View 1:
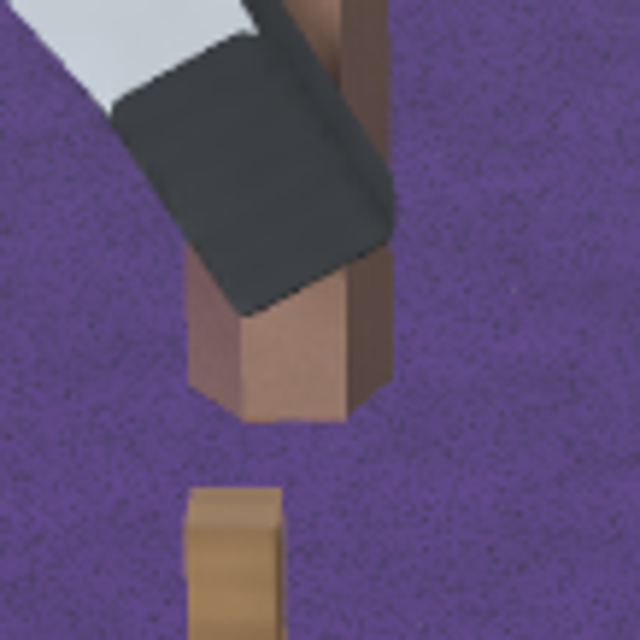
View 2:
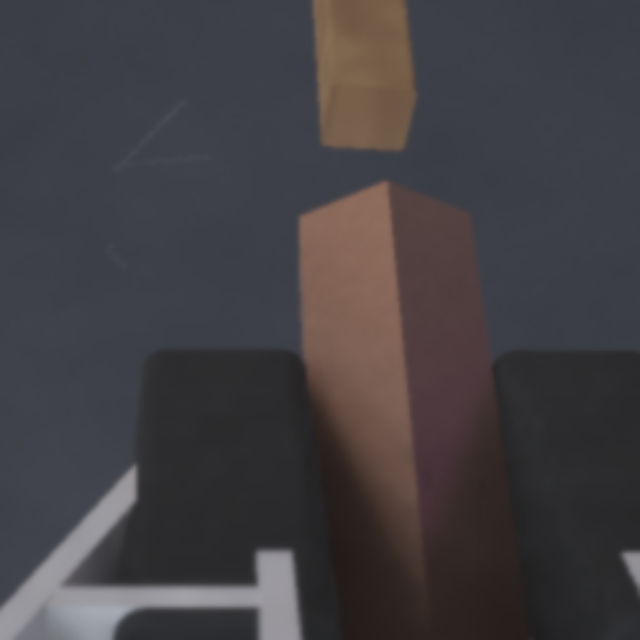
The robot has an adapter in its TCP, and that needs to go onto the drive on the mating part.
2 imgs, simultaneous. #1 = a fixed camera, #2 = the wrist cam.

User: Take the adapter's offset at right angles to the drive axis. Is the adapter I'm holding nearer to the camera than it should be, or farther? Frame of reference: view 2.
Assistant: It's farther than it should be.

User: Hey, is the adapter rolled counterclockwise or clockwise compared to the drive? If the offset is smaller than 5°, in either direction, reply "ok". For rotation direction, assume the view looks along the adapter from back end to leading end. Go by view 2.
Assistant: counterclockwise

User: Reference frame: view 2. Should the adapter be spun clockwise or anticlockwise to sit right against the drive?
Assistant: clockwise
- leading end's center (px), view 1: [291, 384]
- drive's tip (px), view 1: [233, 507]
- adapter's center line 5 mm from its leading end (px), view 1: [289, 317]
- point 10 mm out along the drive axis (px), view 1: [229, 376]
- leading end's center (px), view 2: [382, 244]
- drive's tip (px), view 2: [368, 118]
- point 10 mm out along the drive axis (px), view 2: [377, 216]
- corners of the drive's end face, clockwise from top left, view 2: [332, 84], [417, 89], [403, 150], [320, 145]
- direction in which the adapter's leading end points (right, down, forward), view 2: [0.00, -0.73, 0.68]
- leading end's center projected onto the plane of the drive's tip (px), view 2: [374, 157]
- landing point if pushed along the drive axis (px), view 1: [294, 501]

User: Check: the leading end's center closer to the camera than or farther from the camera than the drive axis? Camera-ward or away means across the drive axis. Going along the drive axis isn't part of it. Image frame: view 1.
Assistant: farther

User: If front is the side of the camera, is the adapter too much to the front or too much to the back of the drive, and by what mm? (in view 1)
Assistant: Too much to the back, 1 mm.
